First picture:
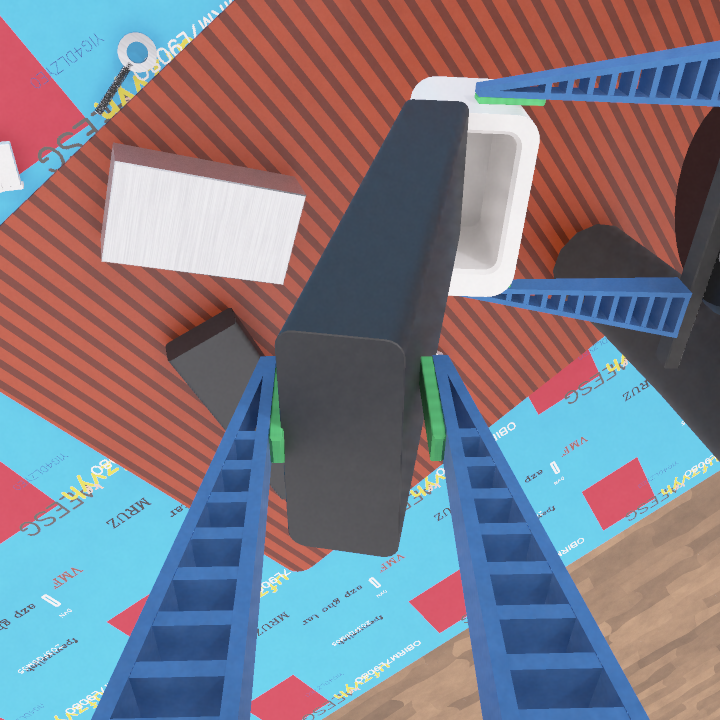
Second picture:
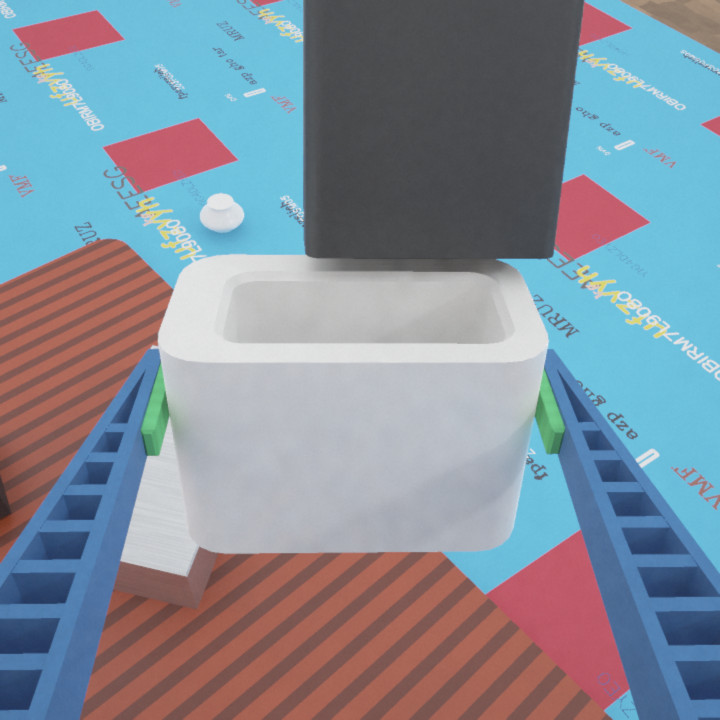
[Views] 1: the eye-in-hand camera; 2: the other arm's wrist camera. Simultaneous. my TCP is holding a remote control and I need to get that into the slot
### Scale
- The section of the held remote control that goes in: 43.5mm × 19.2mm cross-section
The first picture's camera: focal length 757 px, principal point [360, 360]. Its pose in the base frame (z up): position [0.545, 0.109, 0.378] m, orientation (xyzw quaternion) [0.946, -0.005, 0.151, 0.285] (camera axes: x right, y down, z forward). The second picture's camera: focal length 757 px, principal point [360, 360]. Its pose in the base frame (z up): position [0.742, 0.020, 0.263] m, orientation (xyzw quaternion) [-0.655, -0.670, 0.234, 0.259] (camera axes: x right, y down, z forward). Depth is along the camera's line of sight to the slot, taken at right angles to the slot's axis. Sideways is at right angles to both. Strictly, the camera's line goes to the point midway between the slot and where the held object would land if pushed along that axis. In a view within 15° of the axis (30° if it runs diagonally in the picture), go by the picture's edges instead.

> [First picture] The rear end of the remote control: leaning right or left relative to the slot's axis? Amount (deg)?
Left, 11 degrees
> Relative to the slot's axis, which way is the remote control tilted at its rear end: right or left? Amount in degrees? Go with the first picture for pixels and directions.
Left, 11 degrees
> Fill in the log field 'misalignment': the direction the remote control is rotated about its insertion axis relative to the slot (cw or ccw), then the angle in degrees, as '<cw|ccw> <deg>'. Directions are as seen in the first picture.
ccw 3
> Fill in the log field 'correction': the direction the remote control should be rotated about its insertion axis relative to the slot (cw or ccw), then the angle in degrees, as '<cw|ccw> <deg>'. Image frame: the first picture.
cw 3
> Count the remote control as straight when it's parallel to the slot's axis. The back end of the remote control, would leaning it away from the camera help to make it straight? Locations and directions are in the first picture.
Yes
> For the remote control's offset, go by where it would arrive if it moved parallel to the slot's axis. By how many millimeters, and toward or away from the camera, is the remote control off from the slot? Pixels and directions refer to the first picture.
16.7 mm toward the camera.
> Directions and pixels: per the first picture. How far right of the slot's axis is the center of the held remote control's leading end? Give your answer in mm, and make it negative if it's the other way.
-8.6
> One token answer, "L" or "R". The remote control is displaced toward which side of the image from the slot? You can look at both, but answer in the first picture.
L
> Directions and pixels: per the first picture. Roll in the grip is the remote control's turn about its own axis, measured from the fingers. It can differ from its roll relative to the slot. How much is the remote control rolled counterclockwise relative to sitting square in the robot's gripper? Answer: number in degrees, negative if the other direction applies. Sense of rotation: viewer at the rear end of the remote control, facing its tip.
1
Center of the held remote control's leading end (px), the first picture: [432, 173]
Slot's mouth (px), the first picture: [474, 206]
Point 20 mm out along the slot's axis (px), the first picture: [484, 233]
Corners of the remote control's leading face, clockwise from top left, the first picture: [403, 98], [469, 101], [459, 242], [399, 238]
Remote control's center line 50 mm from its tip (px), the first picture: [410, 240]
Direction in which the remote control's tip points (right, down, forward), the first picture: [0.19, -0.53, 0.83]
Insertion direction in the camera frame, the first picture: [-0.03, -0.56, 0.83]
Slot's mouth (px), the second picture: [363, 304]
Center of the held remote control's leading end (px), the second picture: [424, 246]
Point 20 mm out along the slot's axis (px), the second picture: [366, 191]
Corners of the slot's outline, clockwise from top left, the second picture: [234, 274], [488, 275], [510, 339], [219, 338]
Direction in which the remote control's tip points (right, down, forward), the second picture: [-0.03, 0.93, 0.37]
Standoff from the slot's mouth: 3.7 mm
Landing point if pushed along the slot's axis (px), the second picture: [422, 264]
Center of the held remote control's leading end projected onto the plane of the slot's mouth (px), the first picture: [431, 169]
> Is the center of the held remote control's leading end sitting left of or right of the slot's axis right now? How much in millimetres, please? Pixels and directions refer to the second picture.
Right, 10.0 mm
